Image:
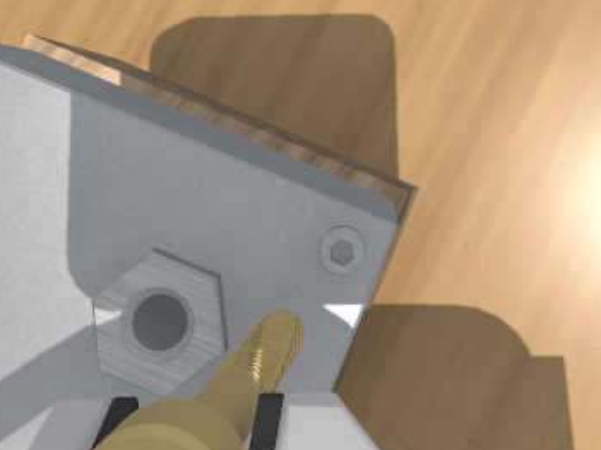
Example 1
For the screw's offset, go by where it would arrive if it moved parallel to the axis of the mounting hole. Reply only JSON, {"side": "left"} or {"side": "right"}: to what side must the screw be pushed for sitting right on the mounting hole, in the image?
{"side": "left"}
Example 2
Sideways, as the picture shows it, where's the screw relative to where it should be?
Too far right
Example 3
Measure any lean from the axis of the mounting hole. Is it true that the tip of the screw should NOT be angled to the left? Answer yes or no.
no
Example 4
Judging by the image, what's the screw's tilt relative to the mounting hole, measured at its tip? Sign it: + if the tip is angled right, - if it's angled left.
5°
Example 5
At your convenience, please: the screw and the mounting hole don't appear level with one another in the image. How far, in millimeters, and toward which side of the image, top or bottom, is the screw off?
Toward the bottom, 0.9 mm
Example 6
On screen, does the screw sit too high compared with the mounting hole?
No
